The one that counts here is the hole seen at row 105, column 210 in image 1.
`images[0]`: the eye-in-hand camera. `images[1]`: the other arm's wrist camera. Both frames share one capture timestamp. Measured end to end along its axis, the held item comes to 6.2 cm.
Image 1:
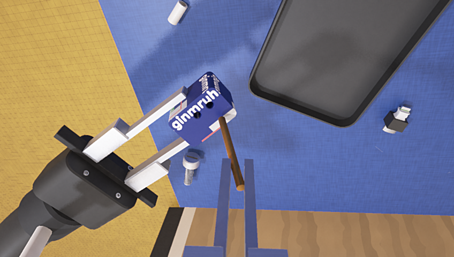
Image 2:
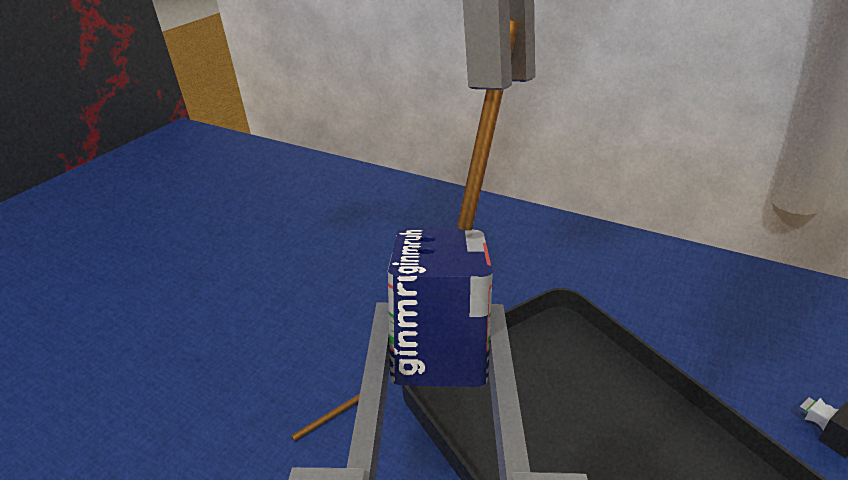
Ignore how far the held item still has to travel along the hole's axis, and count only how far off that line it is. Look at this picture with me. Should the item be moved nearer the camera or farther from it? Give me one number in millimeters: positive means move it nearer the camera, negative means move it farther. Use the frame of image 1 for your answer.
+10.0 mm

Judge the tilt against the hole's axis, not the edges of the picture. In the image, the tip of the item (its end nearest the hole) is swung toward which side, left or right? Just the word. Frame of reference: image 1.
left

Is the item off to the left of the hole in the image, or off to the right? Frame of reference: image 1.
It's off to the right.

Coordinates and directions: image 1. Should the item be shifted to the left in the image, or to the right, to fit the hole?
It should be shifted to the left.

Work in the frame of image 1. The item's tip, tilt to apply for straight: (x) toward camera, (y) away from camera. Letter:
y

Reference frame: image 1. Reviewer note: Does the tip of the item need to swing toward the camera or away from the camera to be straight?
The tip needs to swing 10° away from the camera.

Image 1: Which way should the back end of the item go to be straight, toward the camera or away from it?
Toward the camera, by 10°.
